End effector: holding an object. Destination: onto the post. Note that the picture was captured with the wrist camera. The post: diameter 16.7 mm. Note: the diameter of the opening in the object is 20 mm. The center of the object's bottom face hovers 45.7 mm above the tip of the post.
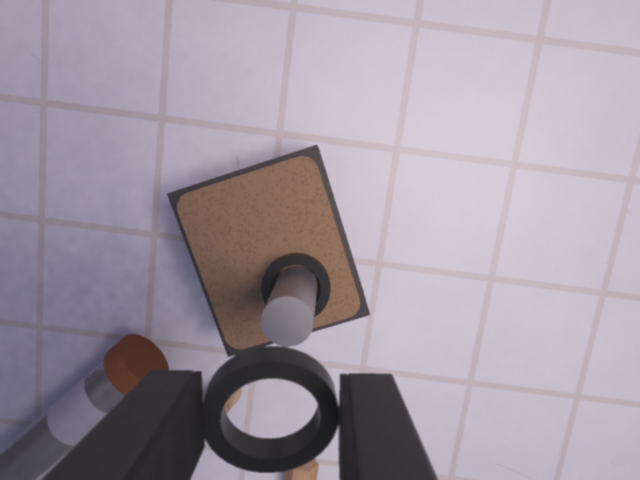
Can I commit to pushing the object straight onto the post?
Not yet. Tilt the object's back end 9° to the left and 8° nearer to the camera, pivoting on its leading end. Then guide it straight on.
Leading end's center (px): [271, 401]
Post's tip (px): [287, 321]
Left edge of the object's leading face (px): [205, 392]
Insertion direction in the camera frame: [0.02, -0.17, 0.99]
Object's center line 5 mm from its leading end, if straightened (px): [268, 414]
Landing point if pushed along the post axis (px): [290, 324]
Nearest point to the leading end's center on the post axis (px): [267, 398]
